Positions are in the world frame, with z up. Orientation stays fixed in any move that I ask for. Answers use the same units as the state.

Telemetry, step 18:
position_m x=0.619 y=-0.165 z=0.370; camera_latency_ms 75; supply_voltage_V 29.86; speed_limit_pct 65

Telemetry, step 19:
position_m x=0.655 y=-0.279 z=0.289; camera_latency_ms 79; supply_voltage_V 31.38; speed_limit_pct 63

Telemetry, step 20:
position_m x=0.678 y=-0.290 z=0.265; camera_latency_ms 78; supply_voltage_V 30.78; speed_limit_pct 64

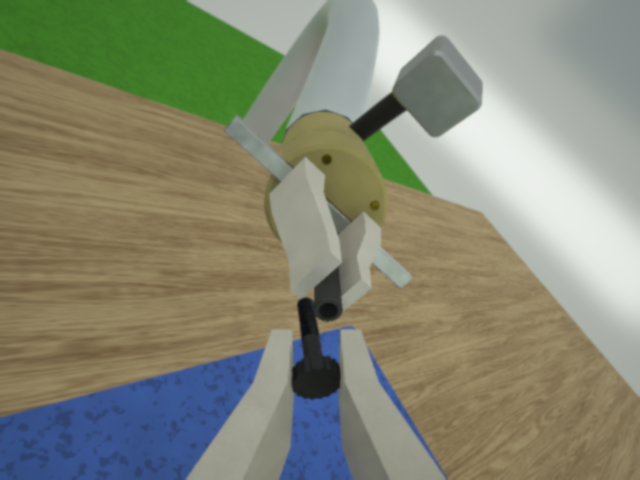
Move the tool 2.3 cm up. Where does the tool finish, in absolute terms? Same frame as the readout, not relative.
x=0.678 y=-0.290 z=0.288

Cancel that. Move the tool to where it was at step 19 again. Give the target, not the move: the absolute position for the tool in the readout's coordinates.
x=0.655 y=-0.279 z=0.289
